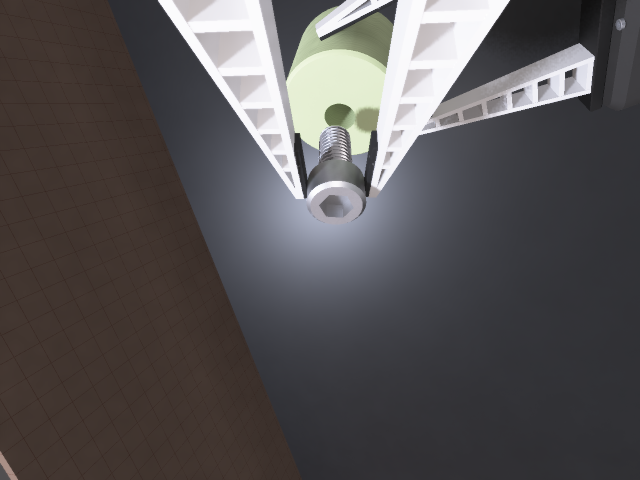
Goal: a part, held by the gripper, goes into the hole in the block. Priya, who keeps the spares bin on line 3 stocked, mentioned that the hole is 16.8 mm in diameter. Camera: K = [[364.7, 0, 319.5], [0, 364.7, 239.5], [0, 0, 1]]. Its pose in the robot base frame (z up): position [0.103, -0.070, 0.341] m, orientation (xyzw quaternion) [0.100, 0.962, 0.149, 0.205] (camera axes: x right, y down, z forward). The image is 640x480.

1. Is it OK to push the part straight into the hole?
No. Tilt the part's back end 7° to the left and 7° further from the camera, pivoting on its tip. Shift the part 0.5 mm to the right and 2.2 mm further from the camera. Then push it straight in.
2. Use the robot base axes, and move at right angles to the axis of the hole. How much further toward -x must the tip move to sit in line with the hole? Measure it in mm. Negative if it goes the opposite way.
-0.7
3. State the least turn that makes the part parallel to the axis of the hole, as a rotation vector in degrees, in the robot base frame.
[-2, 8, -6]
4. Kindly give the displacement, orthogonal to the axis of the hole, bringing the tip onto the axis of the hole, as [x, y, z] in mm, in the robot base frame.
[0.7, 1.8, -1.3]
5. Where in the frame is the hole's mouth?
[339, 117]
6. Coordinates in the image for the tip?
[334, 138]
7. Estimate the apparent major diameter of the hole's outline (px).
31
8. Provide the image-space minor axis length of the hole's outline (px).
26
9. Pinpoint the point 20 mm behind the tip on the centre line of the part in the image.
[335, 163]
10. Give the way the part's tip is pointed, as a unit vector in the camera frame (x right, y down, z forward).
[0.01, -0.76, 0.65]
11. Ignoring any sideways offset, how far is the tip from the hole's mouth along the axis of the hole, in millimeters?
20.0 mm
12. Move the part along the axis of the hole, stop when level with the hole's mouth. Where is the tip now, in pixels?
[339, 113]
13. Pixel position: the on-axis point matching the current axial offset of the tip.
[335, 142]
